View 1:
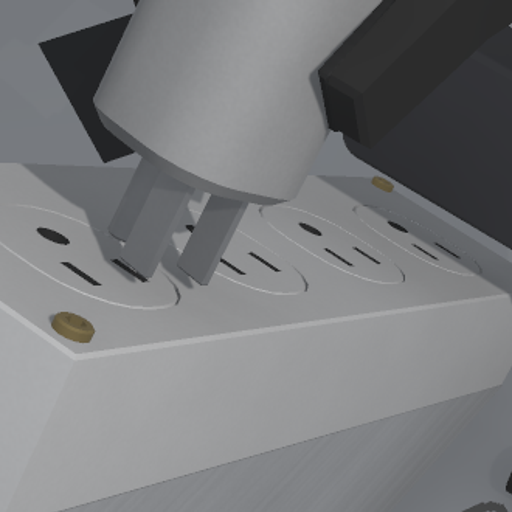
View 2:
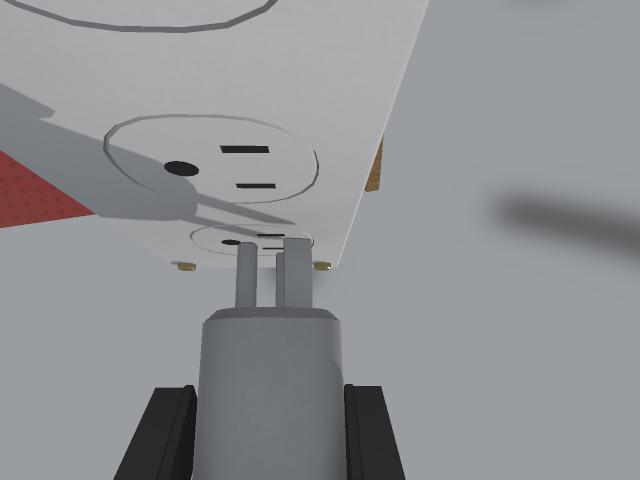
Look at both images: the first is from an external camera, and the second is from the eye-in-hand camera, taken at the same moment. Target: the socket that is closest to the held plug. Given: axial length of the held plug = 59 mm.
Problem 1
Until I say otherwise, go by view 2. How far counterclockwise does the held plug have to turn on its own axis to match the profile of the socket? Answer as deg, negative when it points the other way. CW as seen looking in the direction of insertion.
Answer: 12

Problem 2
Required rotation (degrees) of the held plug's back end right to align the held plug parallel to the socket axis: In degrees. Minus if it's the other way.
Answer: -1
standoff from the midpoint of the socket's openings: 3 mm
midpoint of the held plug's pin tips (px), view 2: (272, 245)
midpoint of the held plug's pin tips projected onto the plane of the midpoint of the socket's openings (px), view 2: (272, 234)
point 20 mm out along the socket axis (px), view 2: (250, 319)
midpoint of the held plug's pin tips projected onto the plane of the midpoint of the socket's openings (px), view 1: (135, 271)

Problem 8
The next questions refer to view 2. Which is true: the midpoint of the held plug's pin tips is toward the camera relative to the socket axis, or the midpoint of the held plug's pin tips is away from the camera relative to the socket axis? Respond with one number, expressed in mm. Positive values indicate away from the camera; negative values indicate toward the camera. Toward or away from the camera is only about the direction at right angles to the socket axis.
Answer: -8

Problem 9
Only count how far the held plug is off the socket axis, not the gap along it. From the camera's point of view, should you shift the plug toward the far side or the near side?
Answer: The far side
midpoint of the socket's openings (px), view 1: (81, 255)

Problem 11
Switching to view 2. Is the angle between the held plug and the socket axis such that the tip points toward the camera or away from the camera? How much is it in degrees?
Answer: away, 1 degree

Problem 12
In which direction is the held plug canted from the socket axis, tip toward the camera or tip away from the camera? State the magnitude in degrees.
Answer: away, 1 degree
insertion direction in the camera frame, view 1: [-0.46, 0.85, 0.27]
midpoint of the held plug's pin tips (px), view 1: (143, 256)
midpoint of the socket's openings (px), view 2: (253, 242)
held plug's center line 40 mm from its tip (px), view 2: (269, 424)
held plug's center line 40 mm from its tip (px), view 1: (256, 26)
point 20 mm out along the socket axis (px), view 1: (133, 139)

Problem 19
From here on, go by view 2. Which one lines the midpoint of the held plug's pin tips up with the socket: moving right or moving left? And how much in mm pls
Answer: left, 5 mm

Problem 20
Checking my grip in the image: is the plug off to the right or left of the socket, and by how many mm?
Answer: Right, 5 mm
